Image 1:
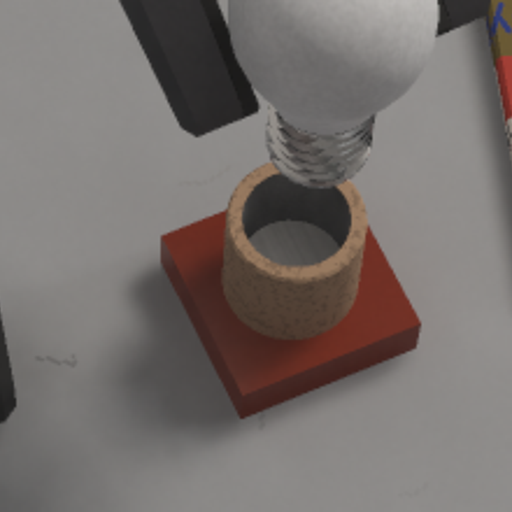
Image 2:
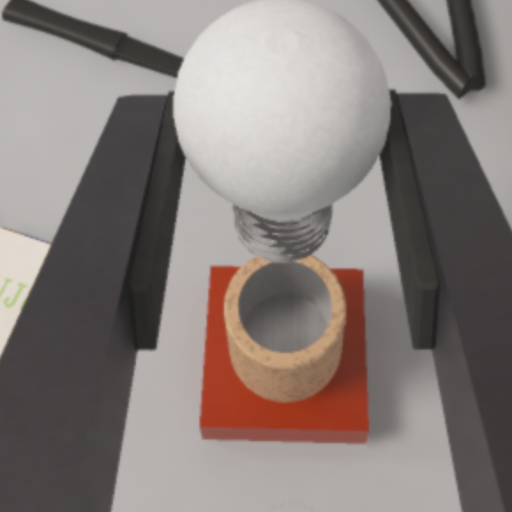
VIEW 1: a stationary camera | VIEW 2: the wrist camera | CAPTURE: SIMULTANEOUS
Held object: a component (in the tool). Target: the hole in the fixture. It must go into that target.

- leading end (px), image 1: [318, 144]
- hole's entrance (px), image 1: [296, 218]
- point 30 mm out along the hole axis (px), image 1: [308, 103]
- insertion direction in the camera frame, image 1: [0.01, 0.37, 0.93]
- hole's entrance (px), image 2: [285, 305]
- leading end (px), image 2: [283, 219]
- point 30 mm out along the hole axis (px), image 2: [284, 221]
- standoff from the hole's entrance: 24.4 mm
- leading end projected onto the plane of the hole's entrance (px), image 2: [283, 287]
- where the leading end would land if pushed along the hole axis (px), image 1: [307, 235]
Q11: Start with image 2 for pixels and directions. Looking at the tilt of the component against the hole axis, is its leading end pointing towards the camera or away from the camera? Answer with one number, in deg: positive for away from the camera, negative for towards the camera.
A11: 0.0
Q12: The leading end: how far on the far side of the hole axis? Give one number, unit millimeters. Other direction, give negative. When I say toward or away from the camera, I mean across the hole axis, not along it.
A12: +3.0
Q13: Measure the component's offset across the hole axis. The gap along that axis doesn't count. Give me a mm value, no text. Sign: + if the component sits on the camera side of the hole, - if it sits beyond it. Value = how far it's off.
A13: -3.0
